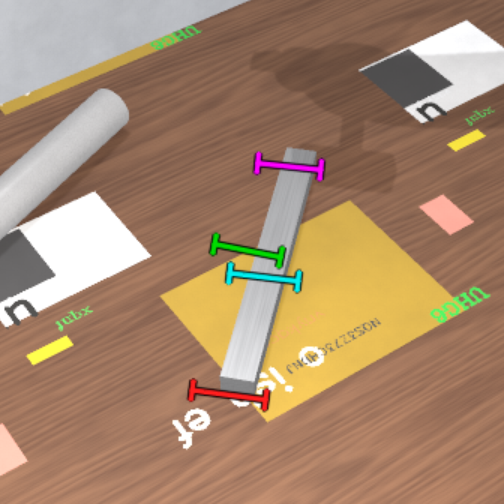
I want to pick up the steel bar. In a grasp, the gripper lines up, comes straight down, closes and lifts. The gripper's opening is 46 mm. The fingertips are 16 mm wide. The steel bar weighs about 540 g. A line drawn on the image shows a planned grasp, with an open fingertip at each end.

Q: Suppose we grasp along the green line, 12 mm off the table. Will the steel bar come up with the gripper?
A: No
